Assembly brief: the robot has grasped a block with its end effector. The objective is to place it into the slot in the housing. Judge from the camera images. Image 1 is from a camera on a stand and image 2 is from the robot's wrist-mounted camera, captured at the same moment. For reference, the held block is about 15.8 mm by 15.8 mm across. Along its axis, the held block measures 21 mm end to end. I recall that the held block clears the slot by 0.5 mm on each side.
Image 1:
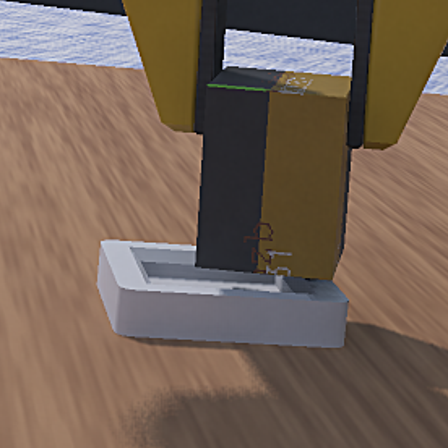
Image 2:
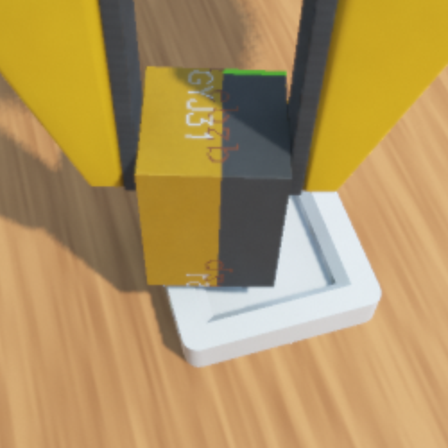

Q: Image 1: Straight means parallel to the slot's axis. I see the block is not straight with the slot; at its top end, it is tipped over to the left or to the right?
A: It is tipped to the left.
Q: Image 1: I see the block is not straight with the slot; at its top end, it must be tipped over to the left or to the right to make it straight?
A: It must be tipped to the right.
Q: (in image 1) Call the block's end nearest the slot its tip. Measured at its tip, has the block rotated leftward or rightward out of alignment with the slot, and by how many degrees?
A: Rightward, 2°
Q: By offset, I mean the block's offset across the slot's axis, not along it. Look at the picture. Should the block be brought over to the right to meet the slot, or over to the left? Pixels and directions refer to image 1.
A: left
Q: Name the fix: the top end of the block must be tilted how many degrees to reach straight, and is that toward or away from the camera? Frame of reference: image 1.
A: 3 degrees away from the camera
